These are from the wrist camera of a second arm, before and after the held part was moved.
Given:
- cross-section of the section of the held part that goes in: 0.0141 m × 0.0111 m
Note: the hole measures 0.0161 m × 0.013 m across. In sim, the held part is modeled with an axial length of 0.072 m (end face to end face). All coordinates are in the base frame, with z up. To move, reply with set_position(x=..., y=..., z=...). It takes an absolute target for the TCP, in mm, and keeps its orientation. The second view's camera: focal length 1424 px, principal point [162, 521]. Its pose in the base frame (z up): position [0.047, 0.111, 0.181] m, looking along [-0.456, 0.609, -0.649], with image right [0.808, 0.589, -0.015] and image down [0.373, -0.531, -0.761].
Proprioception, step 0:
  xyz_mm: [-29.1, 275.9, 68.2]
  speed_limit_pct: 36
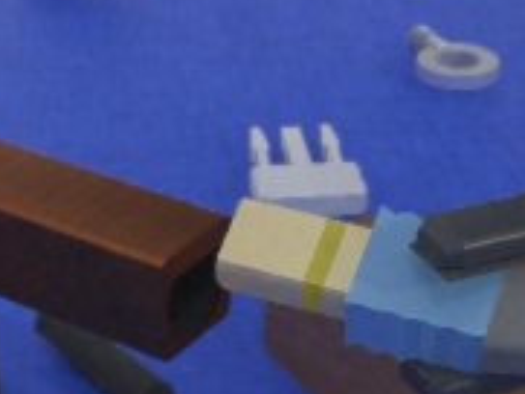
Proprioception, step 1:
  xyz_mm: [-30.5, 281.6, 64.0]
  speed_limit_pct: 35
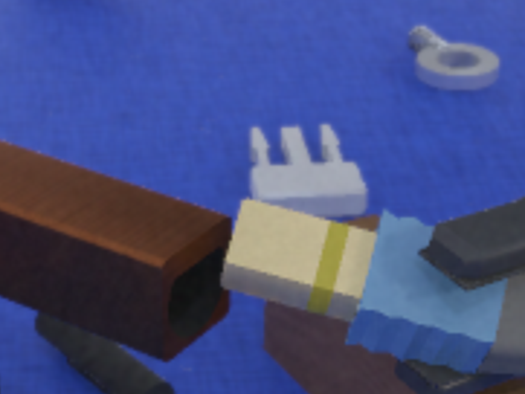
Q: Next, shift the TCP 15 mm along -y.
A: set_position(x=-30.5, y=266.6, z=64.0)
